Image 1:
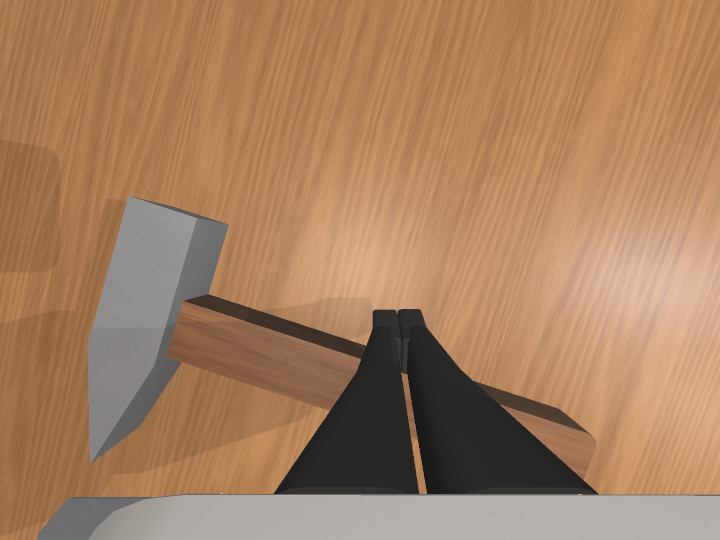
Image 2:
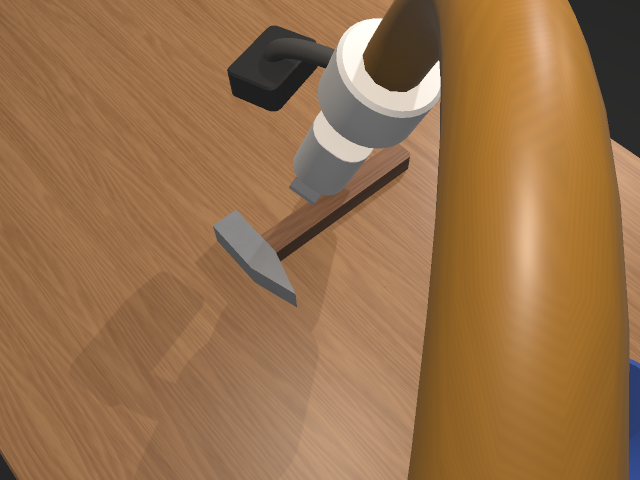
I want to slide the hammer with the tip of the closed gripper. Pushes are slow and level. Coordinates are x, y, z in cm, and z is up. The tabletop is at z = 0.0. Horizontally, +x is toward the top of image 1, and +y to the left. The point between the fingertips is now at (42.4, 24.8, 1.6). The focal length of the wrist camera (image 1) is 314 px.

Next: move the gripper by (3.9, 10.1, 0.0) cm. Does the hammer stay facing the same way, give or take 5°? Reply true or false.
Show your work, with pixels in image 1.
The push goes from (396, 325) to (117, 217).
In image 1, it goes mostly left.
The center of mass is at (179, 315). Projected to the push's height, it's at (172, 317).
The push's line passes above the center of mass.
Pushing left, above the center of mass, turns it counterclockwise.
Answer: false
